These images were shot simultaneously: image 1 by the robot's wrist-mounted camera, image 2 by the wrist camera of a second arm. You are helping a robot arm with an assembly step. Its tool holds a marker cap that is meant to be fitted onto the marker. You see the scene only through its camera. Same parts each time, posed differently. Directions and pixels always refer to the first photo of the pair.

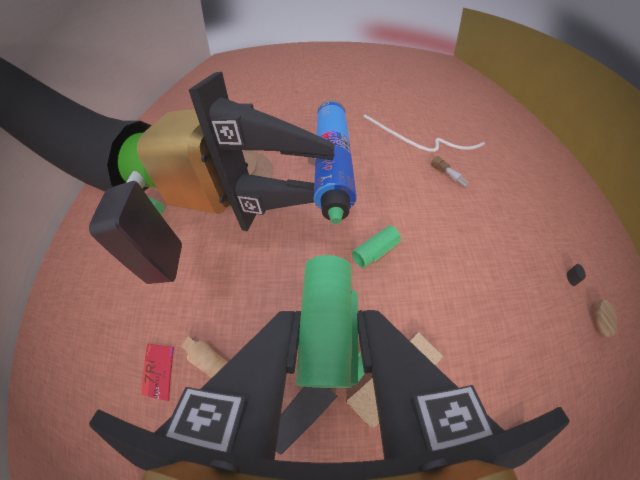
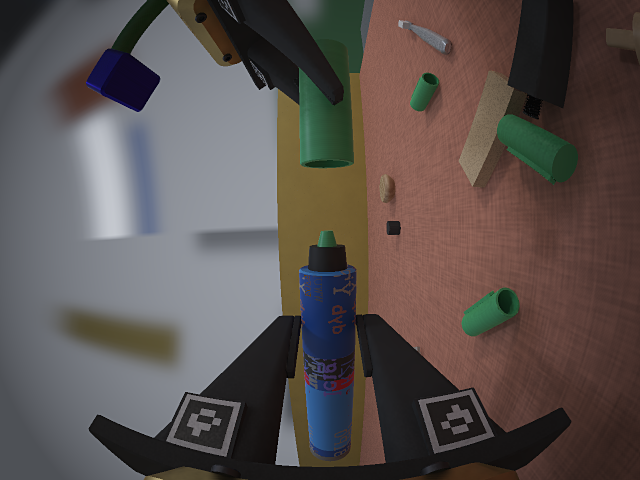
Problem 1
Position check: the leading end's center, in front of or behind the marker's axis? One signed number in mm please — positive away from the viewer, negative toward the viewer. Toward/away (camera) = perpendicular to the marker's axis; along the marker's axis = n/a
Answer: 0.5

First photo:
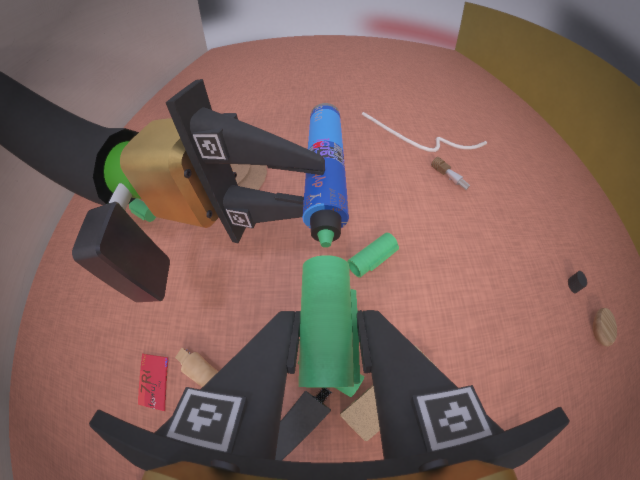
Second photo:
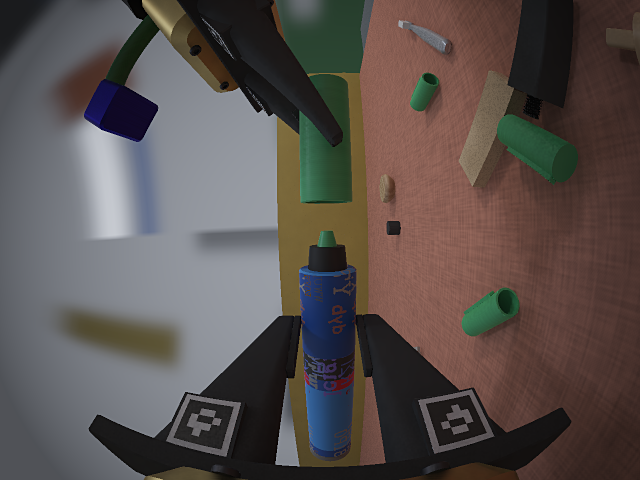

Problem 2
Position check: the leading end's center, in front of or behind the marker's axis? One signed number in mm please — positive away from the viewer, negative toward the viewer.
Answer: 0.0
